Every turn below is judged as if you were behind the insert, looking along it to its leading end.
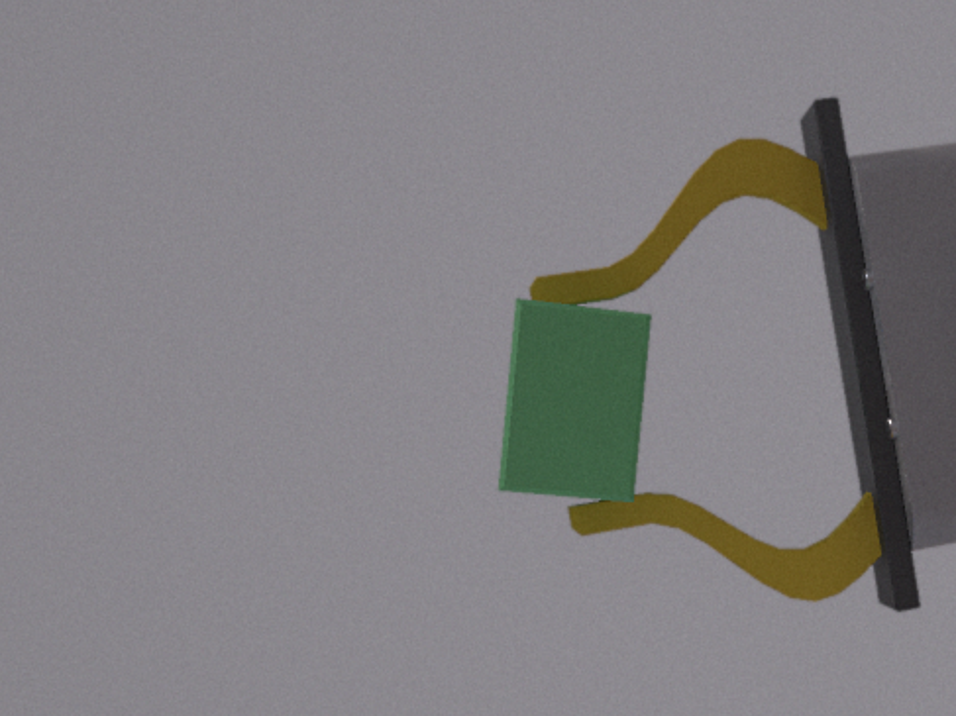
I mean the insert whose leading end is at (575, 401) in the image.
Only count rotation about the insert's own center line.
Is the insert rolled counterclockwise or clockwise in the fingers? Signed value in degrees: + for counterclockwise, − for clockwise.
15.1
